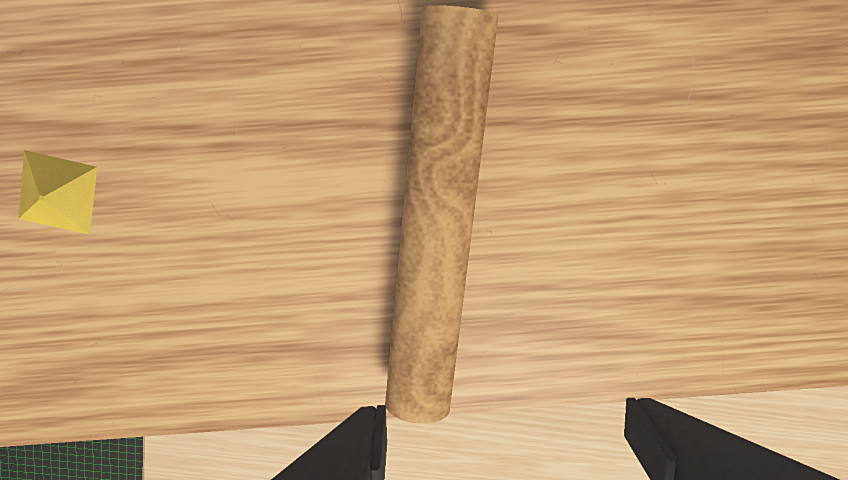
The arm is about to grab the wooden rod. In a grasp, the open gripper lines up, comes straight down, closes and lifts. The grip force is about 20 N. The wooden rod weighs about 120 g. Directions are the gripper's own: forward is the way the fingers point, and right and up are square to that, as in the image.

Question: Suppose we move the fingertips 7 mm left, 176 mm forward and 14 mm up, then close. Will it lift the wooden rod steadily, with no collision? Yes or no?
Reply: Yes

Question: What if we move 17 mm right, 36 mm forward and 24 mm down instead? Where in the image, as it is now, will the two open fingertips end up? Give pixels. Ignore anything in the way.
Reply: (453, 427) and (636, 421)

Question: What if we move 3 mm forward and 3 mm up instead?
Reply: (386, 404) and (620, 397)
